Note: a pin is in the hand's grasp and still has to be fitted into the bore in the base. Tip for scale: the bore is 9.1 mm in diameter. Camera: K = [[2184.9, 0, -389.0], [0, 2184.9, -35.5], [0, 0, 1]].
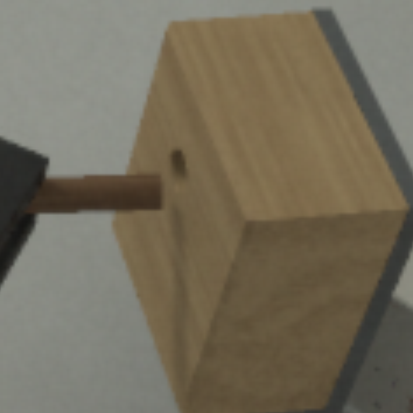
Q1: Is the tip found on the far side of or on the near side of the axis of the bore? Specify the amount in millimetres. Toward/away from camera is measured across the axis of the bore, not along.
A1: far side, 2.3 mm

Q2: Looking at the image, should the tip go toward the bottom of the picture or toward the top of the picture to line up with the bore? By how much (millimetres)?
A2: up, 4.2 mm

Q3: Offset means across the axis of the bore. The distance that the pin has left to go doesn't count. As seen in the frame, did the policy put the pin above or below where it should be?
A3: Below

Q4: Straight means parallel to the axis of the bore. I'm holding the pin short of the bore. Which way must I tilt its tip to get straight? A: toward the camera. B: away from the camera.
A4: B

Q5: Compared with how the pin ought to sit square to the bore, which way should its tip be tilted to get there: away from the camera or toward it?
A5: Away from the camera

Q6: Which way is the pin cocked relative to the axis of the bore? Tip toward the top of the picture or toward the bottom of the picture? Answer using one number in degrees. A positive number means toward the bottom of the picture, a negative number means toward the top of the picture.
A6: 3

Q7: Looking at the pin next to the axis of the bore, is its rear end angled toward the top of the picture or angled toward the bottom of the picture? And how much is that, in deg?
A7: up, 3°

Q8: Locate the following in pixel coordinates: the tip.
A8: (161, 191)

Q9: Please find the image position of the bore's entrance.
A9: (178, 170)

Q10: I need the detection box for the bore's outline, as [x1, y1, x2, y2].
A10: [170, 149, 186, 191]
